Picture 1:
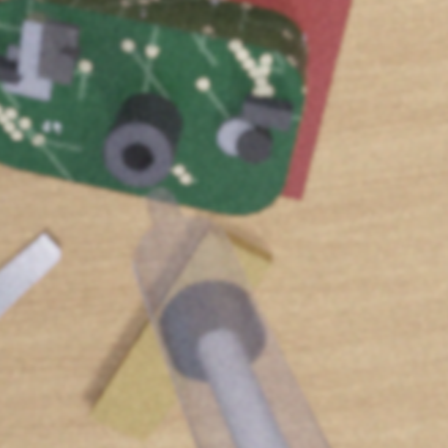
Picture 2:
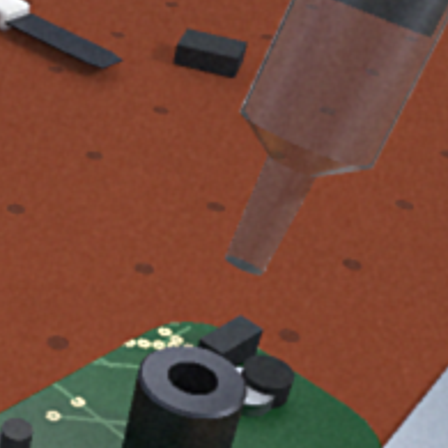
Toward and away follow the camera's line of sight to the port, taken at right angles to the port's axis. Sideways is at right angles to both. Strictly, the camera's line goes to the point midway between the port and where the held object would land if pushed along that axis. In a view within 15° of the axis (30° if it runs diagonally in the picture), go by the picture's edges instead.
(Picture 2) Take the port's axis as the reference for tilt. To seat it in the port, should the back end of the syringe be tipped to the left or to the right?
left
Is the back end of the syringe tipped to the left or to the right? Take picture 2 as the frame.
right
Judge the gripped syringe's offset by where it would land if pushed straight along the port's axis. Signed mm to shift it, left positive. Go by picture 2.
2 mm
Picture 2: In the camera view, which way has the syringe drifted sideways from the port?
To the right
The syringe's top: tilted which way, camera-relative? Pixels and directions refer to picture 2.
Away from the camera.
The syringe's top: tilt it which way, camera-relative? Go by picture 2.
Toward the camera.
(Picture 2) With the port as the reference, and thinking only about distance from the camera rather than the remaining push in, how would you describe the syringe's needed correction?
Closer to the camera
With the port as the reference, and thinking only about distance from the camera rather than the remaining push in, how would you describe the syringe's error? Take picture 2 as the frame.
Further from the camera than the target
